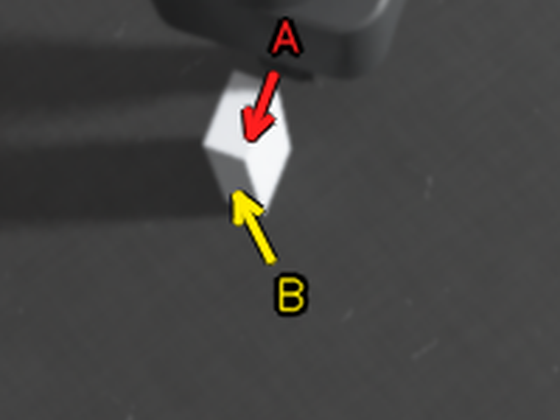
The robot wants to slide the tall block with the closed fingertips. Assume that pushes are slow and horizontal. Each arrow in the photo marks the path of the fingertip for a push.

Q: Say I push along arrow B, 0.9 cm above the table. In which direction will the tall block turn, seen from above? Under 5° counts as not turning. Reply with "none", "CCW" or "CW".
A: CW
